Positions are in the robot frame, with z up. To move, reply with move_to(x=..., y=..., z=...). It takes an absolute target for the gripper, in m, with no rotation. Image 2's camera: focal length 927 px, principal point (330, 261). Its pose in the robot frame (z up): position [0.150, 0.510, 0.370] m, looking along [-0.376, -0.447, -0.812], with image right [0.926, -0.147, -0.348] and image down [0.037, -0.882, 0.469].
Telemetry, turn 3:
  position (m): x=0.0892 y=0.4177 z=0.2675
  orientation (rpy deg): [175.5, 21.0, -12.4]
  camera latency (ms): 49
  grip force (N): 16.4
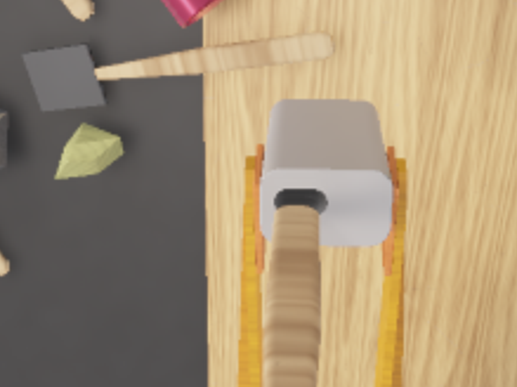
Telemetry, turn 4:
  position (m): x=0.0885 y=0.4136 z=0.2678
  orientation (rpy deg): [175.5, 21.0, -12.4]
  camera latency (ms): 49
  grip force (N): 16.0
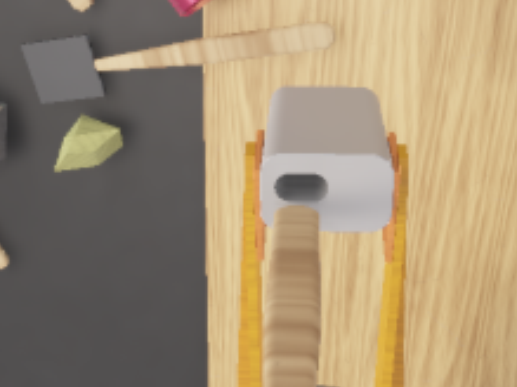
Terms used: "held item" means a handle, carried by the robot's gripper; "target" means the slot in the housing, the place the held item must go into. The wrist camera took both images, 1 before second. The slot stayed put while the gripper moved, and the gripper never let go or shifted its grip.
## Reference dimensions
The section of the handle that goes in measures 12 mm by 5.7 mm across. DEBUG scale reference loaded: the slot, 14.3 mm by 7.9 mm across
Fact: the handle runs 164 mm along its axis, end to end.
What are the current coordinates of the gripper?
x=0.0885 y=0.4136 z=0.2678
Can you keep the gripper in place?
move_to(x=0.0885, y=0.4136, z=0.2678)
